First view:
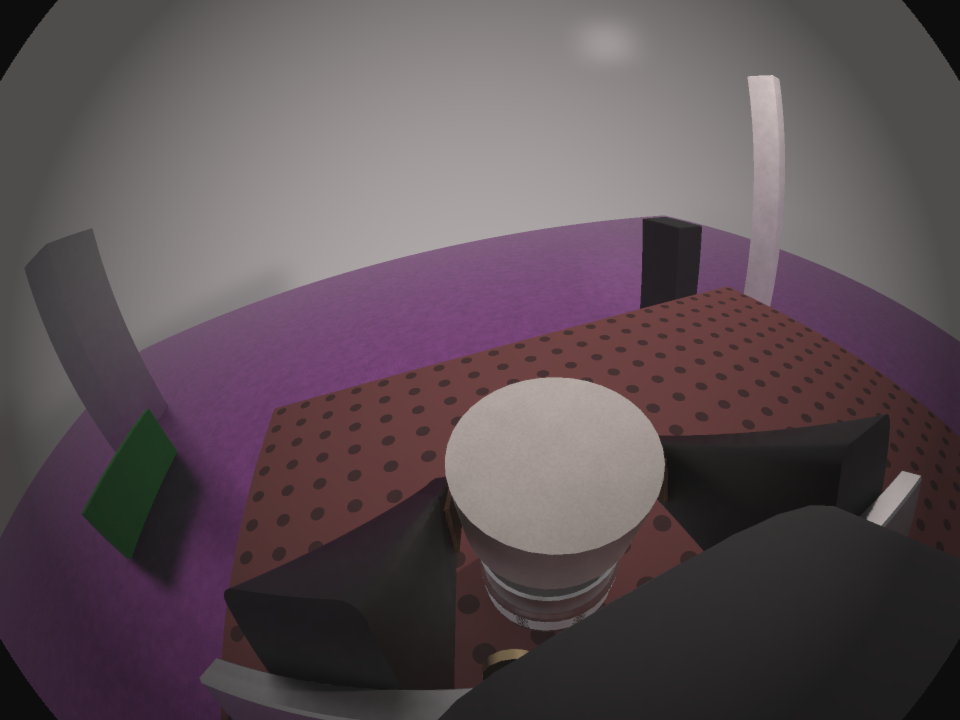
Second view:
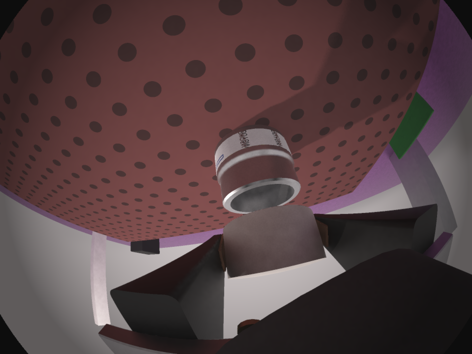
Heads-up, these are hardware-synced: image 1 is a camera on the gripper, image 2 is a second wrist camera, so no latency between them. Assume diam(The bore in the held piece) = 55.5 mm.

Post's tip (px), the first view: [550, 531]
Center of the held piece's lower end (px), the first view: [550, 504]
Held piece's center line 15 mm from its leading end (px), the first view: [553, 479]
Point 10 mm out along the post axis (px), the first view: [550, 517]
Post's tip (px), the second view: [262, 200]
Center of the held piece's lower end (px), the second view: [268, 225]
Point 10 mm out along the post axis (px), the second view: [266, 214]
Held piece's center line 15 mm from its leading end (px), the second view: [273, 248]
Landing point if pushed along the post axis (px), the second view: [262, 200]
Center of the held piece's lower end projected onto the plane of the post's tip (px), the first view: [550, 531]
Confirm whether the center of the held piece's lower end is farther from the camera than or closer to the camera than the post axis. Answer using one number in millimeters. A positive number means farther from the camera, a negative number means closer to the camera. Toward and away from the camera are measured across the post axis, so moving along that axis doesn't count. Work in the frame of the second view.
0.2
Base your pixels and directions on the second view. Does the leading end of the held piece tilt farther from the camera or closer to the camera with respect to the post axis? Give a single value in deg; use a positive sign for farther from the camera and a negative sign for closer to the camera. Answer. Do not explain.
5.6
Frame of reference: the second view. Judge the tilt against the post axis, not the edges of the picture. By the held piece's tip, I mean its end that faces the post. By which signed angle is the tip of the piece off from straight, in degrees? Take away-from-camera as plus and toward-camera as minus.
+5.6°
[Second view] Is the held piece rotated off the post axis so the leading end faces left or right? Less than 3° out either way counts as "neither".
neither
